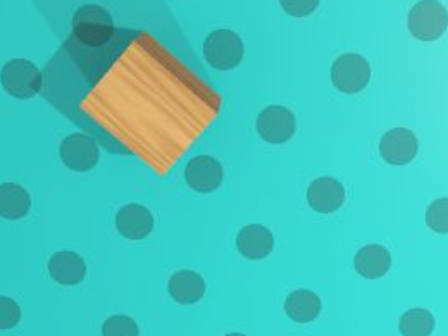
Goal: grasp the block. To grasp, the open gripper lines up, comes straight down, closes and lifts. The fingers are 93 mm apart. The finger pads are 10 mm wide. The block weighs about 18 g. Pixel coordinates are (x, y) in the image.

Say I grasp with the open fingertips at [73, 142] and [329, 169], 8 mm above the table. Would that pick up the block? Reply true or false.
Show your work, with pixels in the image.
Way in: clear.
The fingers overlap it by 20 mm from their tips.
They only catch its edge, so the first finger pushes it aside.
Answer: false
